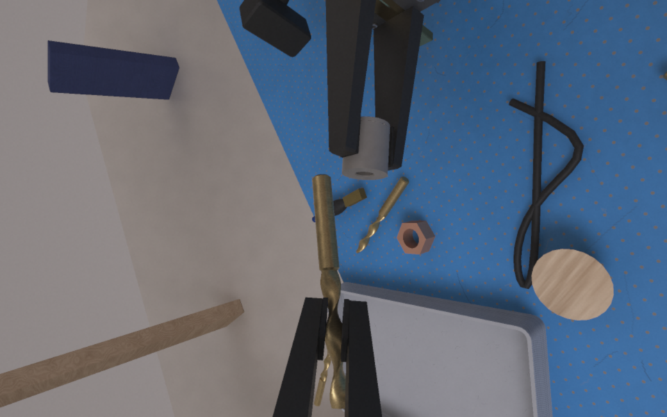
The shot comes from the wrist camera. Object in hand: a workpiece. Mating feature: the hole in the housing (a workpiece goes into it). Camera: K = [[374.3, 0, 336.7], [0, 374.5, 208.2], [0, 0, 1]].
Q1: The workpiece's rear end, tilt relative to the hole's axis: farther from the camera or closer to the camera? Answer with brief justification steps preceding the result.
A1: If it were straight, the workpiece would be seen about 76° from end-on
It's seen about 68° from end-on
Its rear end leans 76 - 68 = 8° closer to the camera, so its leading end points farther from the camera
Answer: closer

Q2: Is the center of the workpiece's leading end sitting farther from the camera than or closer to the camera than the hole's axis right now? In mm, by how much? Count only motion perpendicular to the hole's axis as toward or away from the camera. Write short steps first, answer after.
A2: Leading end at [321, 176], hole at [364, 174]
Gap along the axis ≈ 9.0 mm
Pushed straight in, it lands at [322, 157]
Its miss has a component of 14.1 px closer to the camera
Scale that way ≈ 0.57 px/mm
Offset = 14.1 / 0.57 = 24.7 mm
Answer: 24.7 mm closer

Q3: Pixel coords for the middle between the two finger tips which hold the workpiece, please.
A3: [335, 308]

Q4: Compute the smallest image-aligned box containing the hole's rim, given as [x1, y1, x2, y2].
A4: [355, 172, 373, 176]

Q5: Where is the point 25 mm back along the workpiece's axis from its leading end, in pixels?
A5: [326, 231]

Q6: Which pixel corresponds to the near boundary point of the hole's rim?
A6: [365, 172]

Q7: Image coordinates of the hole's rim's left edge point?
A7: [355, 173]

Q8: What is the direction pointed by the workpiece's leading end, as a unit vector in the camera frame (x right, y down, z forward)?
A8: [-0.09, -0.95, 0.29]

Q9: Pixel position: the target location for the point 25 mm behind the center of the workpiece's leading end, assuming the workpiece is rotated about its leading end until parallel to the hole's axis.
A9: [316, 232]
